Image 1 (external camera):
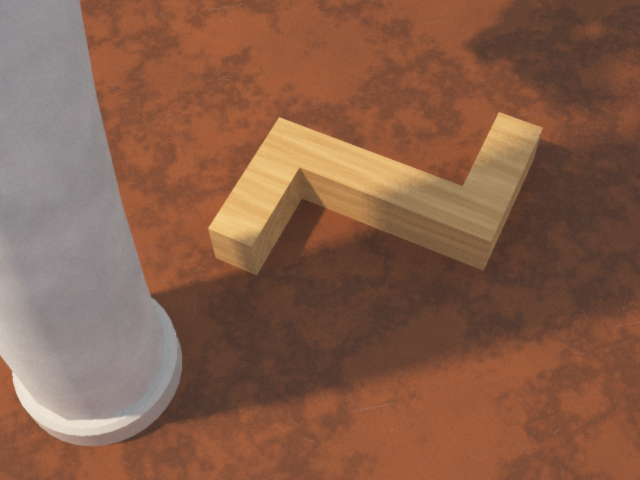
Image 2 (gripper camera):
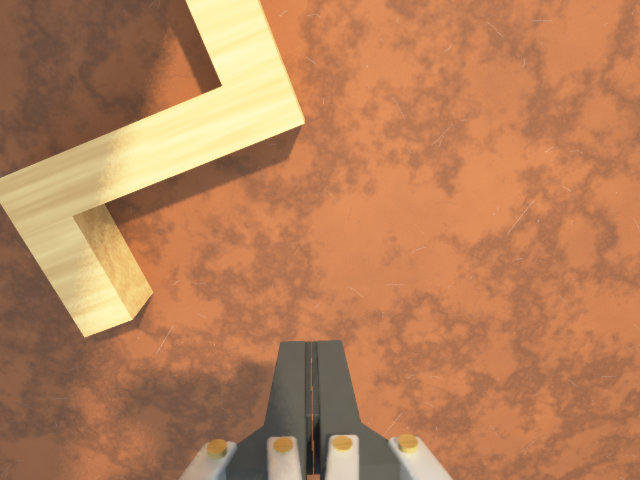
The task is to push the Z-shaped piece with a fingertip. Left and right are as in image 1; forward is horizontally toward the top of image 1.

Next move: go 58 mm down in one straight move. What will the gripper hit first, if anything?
Nothing
